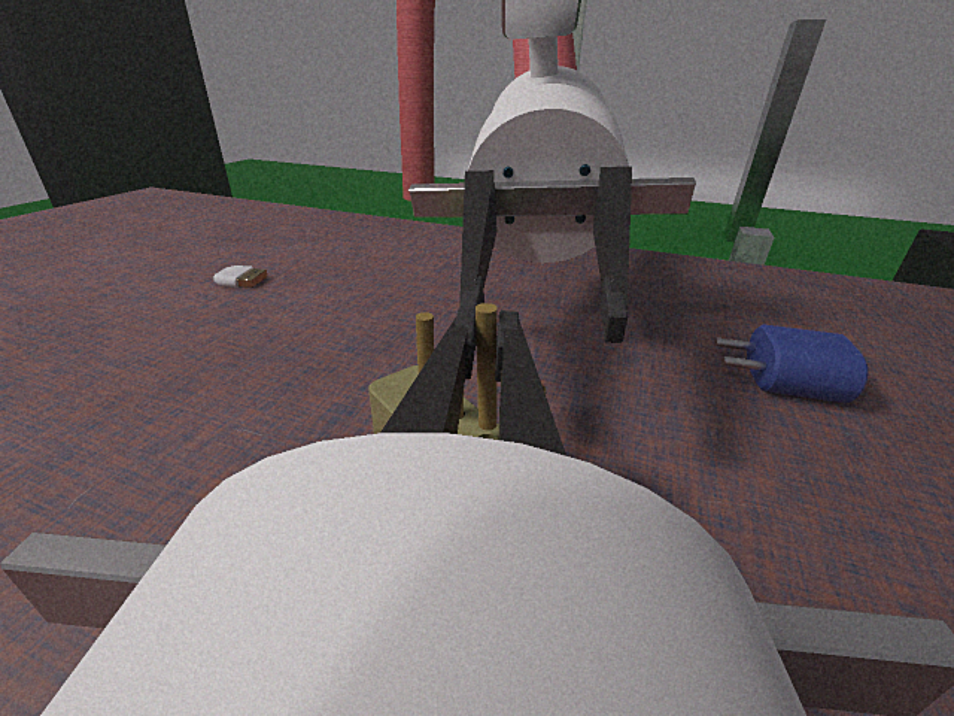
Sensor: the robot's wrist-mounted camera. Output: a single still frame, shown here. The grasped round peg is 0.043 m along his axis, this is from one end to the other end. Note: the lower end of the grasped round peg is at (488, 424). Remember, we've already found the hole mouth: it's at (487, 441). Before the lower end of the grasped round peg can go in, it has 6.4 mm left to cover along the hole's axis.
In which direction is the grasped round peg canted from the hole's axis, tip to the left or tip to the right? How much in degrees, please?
right, 3°

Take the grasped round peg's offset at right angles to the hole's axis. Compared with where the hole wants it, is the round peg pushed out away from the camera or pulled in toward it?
Pushed out

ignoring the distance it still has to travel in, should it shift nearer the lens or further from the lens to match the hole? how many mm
nearer the lens, 1 mm
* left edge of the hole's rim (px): (476, 440)
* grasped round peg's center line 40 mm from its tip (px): (486, 318)
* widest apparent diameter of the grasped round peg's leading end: 19 px
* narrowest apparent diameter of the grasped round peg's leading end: 12 px
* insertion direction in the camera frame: [-0.02, 0.85, 0.52]
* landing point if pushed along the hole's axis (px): (487, 438)
